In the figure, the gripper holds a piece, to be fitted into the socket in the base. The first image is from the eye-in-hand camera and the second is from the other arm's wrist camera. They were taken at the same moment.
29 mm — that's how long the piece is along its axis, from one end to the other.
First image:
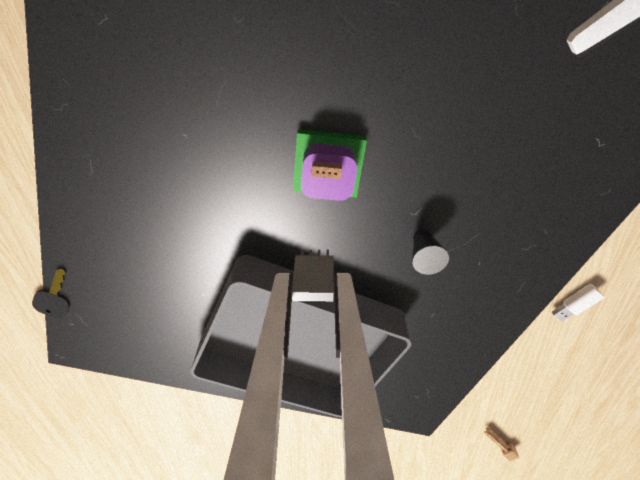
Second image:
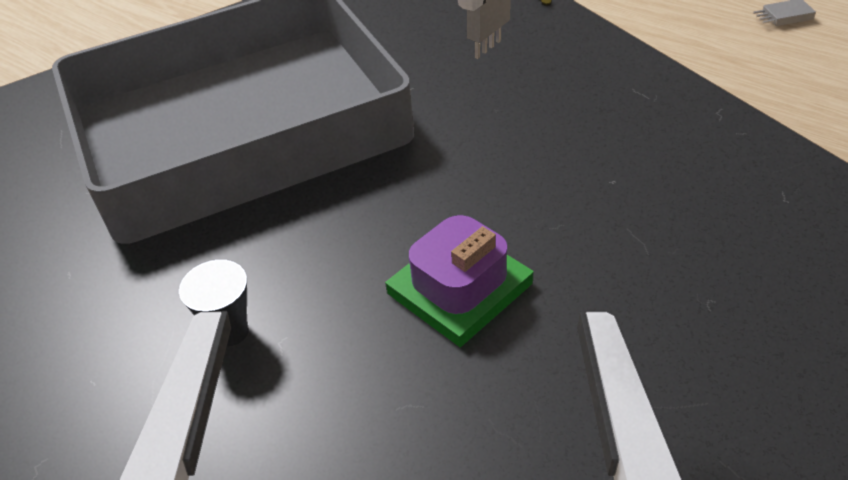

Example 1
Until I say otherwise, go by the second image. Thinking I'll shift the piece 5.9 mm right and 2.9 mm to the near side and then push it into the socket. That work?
Not yet. That move goes the wrong way. Turn the piece 6° clockwise, as seen from its tail end. Move the piece 5.9 mm left and 2.9 mm to the near side. Then push it straight in.
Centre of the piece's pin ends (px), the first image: [314, 250]
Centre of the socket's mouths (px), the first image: [326, 172]
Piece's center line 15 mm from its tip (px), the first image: [313, 272]
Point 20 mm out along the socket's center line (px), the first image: [327, 189]
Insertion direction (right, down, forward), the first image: [0.00, -0.57, 0.82]
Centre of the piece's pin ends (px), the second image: [487, 49]
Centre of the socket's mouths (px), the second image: [473, 242]
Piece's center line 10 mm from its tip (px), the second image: [488, 19]
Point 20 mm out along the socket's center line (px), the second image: [472, 202]
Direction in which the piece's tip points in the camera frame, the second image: [0.04, 0.69, 0.72]
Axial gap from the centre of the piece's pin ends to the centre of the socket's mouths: 78.6 mm
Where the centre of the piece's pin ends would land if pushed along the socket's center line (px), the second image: [489, 236]
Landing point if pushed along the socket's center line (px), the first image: [316, 168]
